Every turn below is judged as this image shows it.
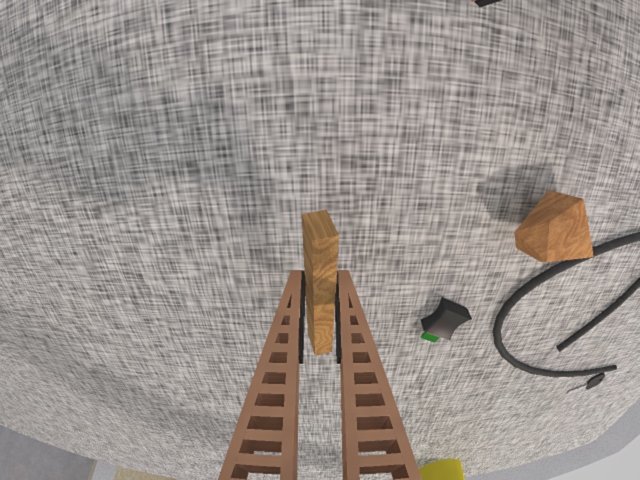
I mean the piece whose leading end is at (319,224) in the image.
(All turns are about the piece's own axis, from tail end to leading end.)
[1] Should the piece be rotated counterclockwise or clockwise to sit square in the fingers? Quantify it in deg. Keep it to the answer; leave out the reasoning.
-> clockwise, 16.5°

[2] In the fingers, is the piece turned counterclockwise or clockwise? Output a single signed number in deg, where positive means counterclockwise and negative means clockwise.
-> 16.5
